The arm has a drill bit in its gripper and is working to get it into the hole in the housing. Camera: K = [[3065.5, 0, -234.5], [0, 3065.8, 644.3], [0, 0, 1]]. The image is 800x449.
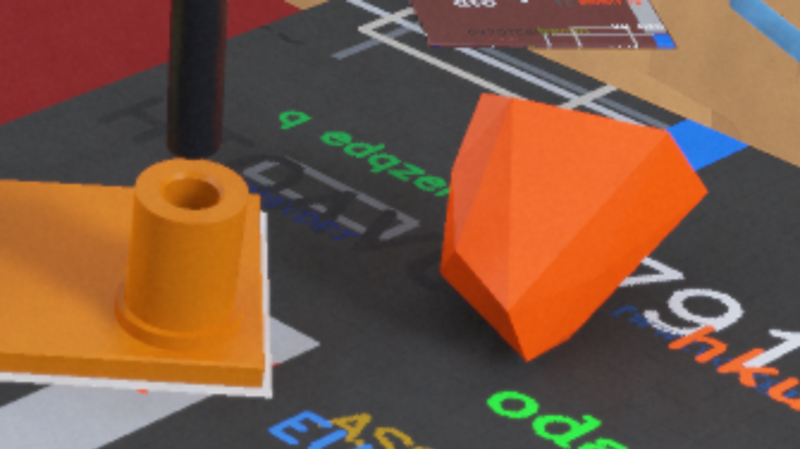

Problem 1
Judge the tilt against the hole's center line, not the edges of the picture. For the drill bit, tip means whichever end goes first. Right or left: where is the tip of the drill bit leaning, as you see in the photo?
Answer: right

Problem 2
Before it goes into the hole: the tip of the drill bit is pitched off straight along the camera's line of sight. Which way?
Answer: Away from the lens

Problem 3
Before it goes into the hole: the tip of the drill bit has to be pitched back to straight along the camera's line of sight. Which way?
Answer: Toward the lens

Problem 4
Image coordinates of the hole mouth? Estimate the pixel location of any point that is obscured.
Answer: (191, 190)

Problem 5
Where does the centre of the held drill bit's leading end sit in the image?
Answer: (193, 145)

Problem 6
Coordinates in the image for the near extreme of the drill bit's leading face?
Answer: (192, 160)

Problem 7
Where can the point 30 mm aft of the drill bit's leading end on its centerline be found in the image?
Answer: (198, 37)

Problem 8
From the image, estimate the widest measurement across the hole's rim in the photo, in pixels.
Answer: 57 px

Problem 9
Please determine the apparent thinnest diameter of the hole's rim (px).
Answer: 32 px

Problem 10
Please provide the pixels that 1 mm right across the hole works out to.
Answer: 4.6

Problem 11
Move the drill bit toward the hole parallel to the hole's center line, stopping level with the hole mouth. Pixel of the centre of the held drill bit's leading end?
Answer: (188, 189)

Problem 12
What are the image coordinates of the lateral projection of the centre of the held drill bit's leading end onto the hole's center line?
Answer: (196, 147)

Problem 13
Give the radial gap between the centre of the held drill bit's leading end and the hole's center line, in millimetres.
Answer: 0.9 mm
